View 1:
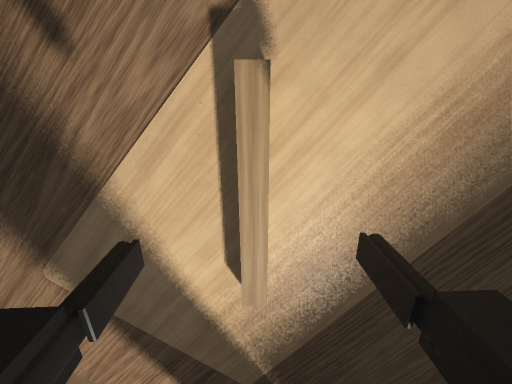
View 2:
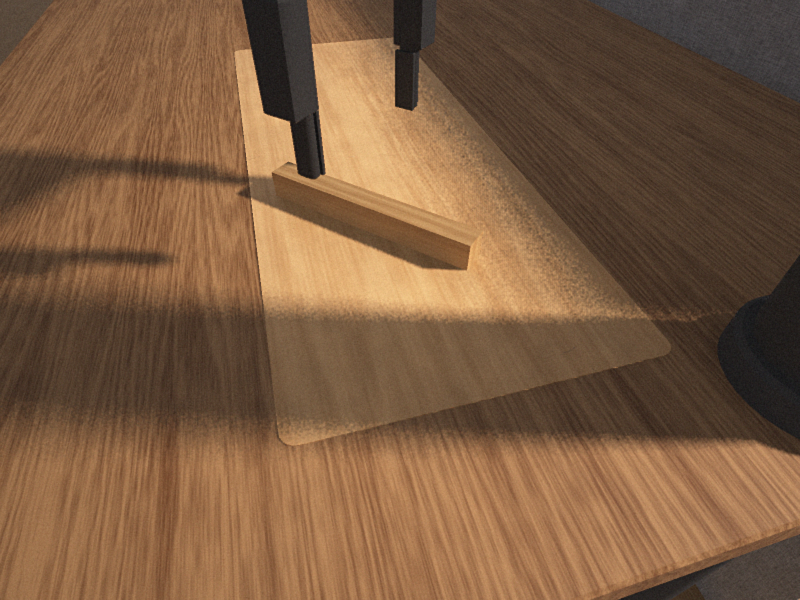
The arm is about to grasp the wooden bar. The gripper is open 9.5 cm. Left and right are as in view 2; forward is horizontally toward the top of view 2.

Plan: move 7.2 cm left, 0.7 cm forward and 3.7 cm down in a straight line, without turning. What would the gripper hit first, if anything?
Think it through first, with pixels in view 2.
Path of the gripper's tip: (364, 136) to (261, 182)
Height above the table: 6.7 cm to 3.0 cm
Nothing is in the way.
Answer: Nothing
